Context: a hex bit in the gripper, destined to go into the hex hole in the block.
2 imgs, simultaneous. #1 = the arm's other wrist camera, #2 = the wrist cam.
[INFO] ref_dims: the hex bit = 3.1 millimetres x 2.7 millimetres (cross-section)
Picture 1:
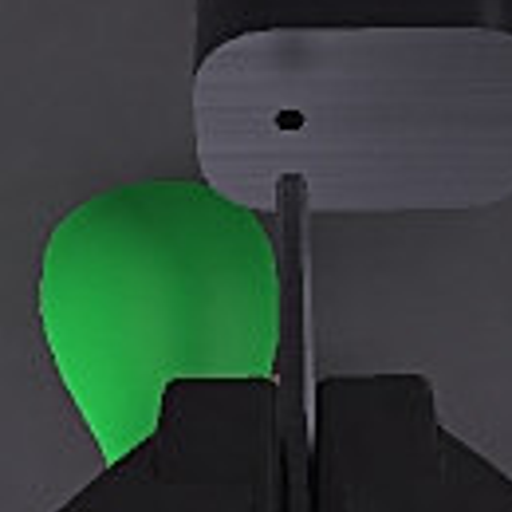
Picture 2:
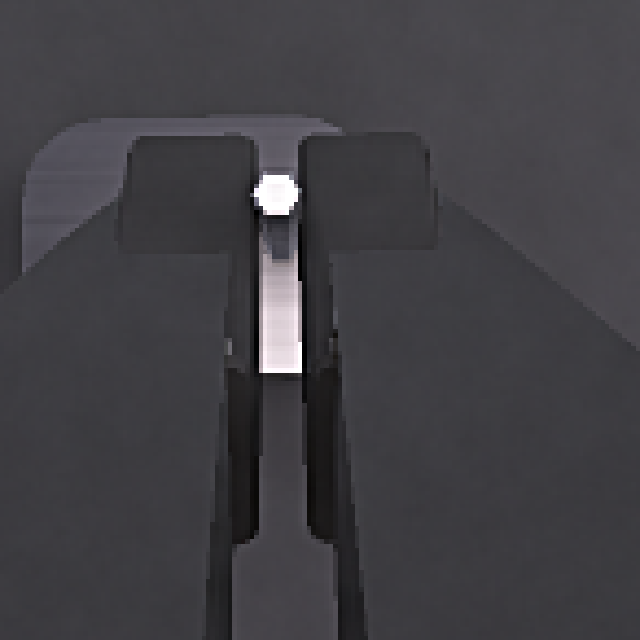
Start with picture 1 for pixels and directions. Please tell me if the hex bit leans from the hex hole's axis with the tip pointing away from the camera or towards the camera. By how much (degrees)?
0°

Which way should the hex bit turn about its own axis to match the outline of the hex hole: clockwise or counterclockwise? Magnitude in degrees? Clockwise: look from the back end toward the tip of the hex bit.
Hard to tell from this view: probably between 17° clockwise and 16° counterclockwise. I'd look again from closer, or from another side.
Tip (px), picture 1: (291, 181)
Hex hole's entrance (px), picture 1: (289, 120)
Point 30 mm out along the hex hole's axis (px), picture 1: (293, 364)
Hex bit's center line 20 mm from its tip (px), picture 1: (295, 349)
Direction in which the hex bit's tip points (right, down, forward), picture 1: [-0.01, -0.81, 0.58]
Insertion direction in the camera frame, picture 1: [-0.01, -0.81, 0.58]
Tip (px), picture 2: (281, 246)
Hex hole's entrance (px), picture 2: (282, 251)
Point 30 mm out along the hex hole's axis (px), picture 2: (282, 230)
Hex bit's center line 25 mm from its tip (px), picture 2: (280, 227)
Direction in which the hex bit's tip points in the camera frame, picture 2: [0.02, 0.12, 0.99]
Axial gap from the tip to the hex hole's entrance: 0.84 cm
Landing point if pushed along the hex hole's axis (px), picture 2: (281, 252)
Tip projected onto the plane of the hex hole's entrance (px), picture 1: (290, 120)
